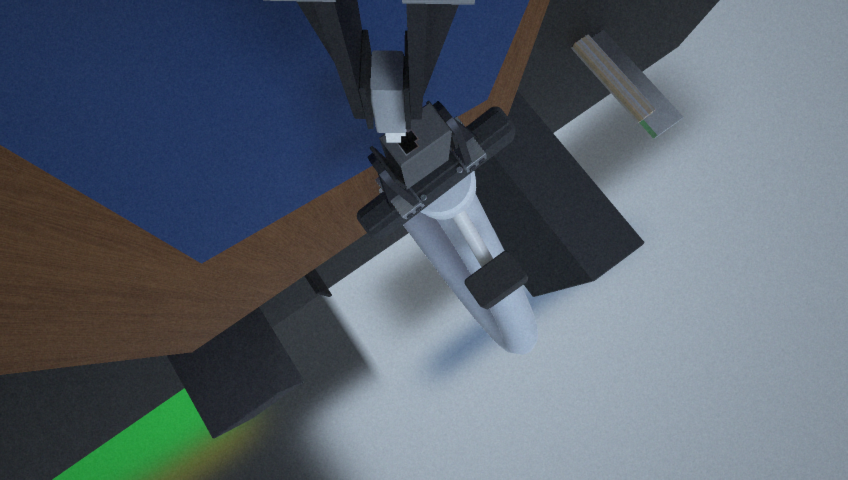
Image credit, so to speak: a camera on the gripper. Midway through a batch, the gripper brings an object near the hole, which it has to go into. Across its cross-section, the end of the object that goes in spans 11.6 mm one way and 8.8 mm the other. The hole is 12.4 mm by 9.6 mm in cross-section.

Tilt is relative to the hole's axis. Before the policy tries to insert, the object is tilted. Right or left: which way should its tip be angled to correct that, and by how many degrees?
Right, 3 degrees
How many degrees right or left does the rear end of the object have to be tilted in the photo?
3° left.
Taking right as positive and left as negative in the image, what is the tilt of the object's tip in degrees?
-3°
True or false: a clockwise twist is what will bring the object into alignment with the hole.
False
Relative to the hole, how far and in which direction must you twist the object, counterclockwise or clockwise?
Twist it 37° counterclockwise.
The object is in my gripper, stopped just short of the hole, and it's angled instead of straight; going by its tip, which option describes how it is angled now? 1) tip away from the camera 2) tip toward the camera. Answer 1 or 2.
2
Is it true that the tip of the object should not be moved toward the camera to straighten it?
Yes
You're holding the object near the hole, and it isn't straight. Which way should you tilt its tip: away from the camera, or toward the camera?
away
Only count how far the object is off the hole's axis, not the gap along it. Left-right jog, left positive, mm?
-4.4 mm
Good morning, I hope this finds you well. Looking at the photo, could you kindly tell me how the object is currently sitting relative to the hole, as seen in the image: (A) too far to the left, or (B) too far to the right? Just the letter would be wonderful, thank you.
A
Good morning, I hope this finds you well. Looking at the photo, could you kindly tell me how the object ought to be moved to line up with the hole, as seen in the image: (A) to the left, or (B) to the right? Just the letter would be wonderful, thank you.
B
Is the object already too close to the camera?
Yes
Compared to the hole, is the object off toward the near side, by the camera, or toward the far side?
Toward the near side, 1.1 mm.
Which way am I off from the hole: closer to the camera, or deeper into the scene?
Closer to the camera.
